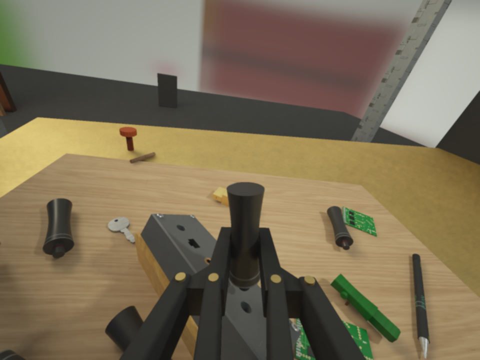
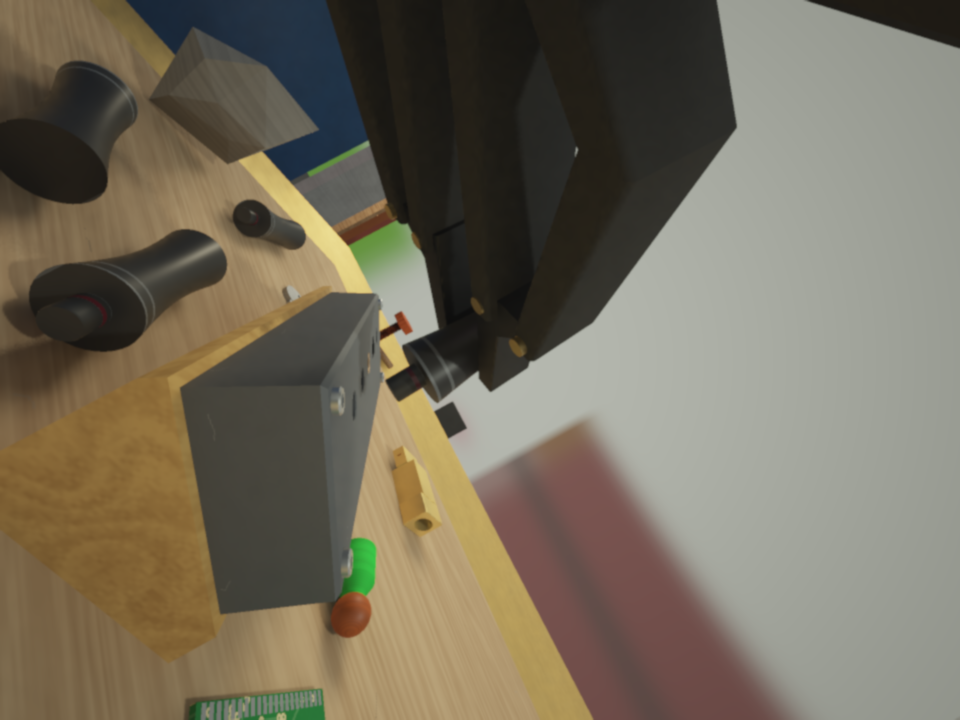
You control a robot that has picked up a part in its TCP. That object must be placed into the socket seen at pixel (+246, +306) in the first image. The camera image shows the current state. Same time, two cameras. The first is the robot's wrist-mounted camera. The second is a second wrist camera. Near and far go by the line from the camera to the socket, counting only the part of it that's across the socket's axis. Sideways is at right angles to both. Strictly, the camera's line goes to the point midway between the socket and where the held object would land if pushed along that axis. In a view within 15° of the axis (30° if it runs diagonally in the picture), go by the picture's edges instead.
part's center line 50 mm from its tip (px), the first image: [245, 226]
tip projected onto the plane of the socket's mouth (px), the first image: [237, 297]
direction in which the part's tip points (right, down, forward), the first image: [0.00, 0.94, 0.33]
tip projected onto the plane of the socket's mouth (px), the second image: [358, 391]
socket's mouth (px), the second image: [354, 406]
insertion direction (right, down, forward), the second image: [-0.98, 0.00, -0.19]
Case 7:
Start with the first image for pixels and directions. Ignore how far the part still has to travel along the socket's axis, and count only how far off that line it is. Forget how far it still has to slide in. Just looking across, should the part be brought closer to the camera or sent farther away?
closer
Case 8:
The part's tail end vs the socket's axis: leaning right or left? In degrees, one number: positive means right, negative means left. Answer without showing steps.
-22
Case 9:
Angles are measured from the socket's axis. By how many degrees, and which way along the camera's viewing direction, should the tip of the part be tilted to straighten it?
23° toward the camera
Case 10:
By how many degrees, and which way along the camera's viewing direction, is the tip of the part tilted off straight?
23° away from the camera
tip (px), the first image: [244, 286]
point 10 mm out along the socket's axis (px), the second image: [389, 405]
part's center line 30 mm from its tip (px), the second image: [467, 345]
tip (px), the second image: [391, 391]
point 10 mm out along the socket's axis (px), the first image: [253, 296]
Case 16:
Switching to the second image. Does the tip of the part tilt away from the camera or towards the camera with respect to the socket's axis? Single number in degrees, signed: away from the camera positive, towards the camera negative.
-7
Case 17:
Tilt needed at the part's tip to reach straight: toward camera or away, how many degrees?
Away, 7°
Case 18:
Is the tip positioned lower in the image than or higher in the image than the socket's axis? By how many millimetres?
higher, 4 mm
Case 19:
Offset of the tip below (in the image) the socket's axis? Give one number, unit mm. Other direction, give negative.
-4
